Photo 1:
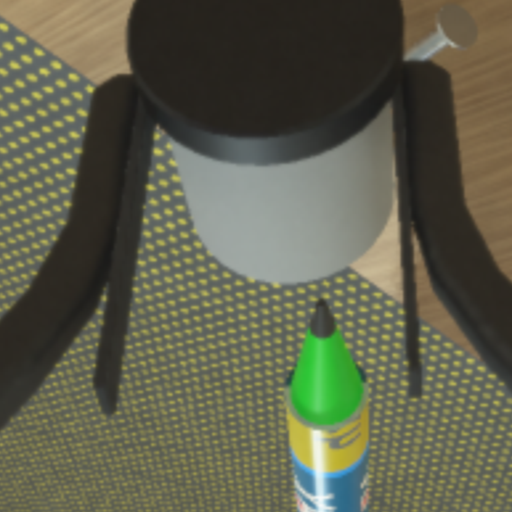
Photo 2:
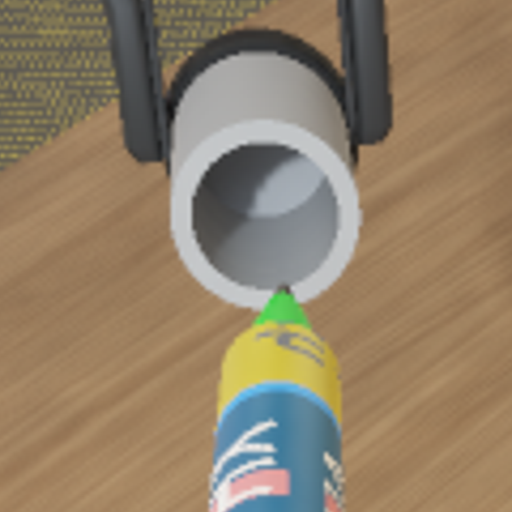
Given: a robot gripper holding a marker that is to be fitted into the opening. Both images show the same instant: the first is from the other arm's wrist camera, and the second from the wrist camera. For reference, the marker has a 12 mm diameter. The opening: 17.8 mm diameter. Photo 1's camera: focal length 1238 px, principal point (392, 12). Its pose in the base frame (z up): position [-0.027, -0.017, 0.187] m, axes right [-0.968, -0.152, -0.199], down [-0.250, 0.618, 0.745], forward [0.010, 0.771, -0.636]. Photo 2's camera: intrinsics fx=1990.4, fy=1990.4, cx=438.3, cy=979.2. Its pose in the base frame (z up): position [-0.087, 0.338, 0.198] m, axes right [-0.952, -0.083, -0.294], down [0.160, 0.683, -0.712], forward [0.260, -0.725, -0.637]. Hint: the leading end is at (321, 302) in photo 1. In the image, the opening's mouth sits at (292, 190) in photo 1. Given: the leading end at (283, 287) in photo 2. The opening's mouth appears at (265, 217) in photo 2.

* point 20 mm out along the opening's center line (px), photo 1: (306, 274)
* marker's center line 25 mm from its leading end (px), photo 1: (326, 389)
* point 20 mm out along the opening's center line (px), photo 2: (269, 284)
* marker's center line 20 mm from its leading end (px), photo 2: (281, 358)
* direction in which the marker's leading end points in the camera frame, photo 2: [-0.05, -0.63, 0.77]
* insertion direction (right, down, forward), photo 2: [-0.09, -0.66, 0.74]
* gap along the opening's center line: 25 mm
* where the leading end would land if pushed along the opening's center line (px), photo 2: (277, 204)
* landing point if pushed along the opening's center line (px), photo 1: (306, 201)
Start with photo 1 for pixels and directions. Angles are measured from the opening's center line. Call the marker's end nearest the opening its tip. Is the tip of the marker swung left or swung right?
It's swung right.
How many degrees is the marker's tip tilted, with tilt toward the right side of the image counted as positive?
3°
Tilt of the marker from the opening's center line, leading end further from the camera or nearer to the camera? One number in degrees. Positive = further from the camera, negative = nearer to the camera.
+2
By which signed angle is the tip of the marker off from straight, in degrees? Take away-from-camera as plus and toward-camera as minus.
+2°
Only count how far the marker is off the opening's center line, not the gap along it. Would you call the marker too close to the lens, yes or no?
Yes
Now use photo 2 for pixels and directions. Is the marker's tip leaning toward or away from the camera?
It's leaning away from the camera.
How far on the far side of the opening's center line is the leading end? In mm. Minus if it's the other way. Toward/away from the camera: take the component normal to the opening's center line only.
-2
